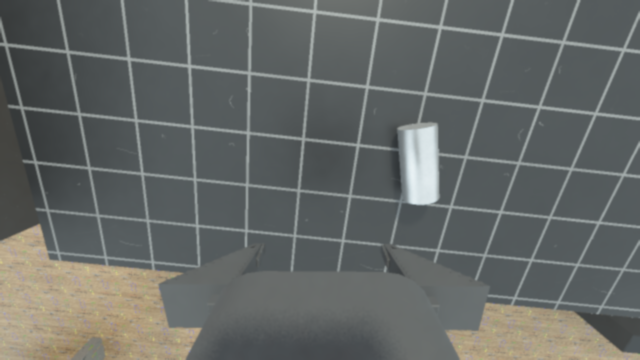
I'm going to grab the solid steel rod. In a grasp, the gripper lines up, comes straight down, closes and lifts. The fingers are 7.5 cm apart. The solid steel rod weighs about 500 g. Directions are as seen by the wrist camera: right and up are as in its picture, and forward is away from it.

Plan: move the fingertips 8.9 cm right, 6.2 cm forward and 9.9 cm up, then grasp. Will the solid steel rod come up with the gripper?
No.

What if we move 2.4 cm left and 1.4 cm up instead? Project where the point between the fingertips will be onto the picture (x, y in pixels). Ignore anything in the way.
[285, 225]

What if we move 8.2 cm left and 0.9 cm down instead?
[196, 261]

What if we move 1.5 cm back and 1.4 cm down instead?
[323, 277]

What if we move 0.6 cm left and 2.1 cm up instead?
[313, 214]
